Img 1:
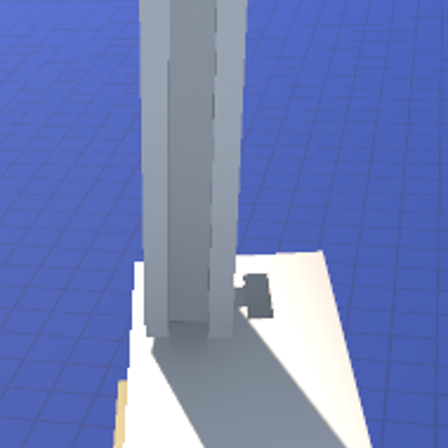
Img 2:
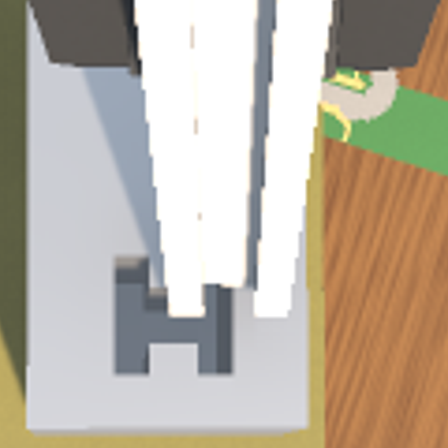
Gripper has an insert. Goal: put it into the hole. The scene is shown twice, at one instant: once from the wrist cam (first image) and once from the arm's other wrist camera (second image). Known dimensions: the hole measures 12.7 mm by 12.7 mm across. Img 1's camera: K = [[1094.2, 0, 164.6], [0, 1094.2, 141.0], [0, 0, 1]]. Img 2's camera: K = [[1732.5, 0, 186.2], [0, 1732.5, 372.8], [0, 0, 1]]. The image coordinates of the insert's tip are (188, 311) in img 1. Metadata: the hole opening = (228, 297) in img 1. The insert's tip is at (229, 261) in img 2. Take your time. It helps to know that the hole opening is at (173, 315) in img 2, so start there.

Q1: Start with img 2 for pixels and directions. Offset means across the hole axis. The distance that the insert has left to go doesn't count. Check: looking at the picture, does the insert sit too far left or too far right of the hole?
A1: Too far right
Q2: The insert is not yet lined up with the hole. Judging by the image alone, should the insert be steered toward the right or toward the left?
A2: Toward the left
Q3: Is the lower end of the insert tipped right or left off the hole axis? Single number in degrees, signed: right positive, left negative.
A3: 4
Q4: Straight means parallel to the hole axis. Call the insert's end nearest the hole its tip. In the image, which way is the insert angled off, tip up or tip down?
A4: Tip down
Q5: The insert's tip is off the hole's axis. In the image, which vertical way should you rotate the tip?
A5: Up
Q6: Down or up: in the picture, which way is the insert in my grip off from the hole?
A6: up
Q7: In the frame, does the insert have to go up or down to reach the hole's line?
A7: It has to go down in the frame.
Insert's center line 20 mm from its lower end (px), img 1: (190, 200)
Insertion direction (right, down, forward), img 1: [0.07, 0.91, 0.41]
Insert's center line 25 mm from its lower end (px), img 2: (230, 184)
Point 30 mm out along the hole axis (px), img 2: (187, 283)
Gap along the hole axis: 1.4 mm
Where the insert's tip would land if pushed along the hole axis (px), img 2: (228, 263)
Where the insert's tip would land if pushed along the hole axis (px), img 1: (189, 320)
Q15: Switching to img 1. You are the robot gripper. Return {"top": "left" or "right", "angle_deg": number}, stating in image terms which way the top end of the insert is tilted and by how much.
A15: {"top": "right", "angle_deg": 4}
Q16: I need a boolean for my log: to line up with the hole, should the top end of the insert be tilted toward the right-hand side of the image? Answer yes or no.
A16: no
